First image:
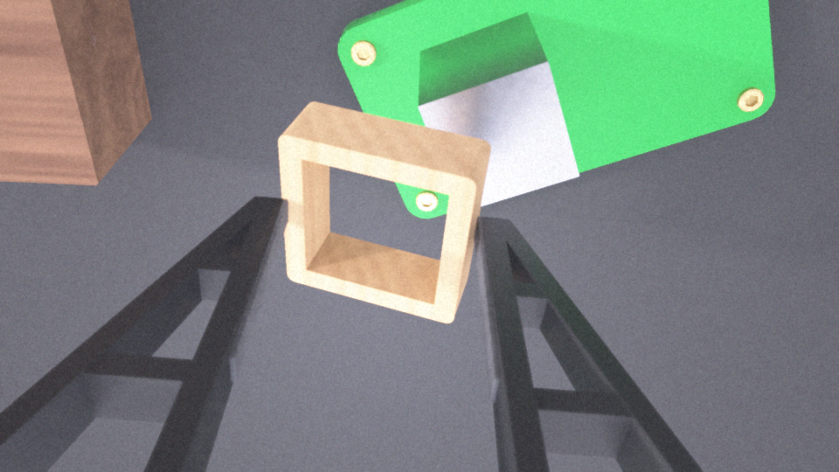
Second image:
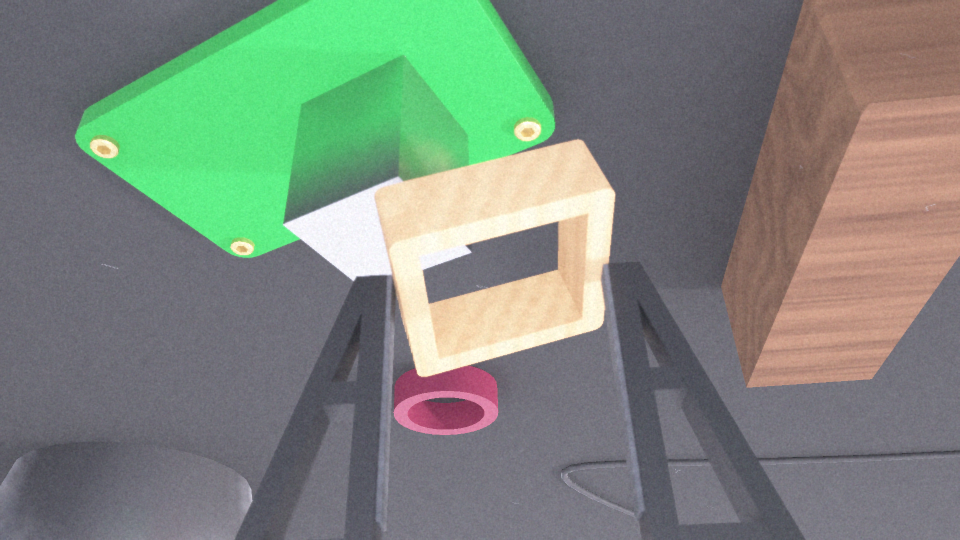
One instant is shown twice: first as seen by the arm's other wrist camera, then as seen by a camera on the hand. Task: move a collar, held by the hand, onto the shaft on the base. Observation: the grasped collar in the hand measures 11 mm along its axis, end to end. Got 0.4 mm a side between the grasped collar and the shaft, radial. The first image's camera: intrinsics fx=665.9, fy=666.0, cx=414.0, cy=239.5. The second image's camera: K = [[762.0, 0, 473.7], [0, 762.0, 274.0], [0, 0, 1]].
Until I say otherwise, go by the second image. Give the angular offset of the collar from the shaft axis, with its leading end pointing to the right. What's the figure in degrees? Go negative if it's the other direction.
-14.1

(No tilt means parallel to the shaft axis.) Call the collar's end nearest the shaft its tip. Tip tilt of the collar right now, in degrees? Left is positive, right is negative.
+14.1°
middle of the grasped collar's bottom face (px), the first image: (392, 196)
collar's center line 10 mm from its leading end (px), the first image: (374, 230)
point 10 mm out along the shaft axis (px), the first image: (506, 169)
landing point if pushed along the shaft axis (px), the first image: (394, 175)

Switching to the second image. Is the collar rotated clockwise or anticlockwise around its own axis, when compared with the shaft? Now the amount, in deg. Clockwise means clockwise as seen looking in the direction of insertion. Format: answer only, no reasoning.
26.2° clockwise

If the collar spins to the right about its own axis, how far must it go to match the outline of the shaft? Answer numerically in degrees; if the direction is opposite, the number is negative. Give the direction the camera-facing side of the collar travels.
-26.2

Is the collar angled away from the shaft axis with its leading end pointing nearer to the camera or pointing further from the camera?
further

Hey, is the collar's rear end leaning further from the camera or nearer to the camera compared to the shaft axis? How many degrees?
8.3° nearer
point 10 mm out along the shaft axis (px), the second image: (377, 286)
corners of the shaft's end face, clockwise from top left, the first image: (417, 106), (548, 61), (579, 176), (460, 212)
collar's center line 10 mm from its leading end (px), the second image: (505, 284)
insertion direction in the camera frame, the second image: [-0.02, -0.82, 0.57]
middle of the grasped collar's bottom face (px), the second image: (486, 238)

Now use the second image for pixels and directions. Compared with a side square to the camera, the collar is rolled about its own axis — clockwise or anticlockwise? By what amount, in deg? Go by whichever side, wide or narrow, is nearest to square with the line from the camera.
12.3° clockwise
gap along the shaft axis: 7.8 mm

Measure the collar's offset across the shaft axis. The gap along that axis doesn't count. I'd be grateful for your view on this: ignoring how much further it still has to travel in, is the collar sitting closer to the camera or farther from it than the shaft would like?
closer
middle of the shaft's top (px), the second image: (379, 238)
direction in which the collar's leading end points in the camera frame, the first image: [0.29, -0.61, 0.74]
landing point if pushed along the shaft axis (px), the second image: (485, 200)
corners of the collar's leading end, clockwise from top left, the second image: (371, 187), (584, 136), (577, 278), (403, 325)
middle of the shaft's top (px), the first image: (501, 142)
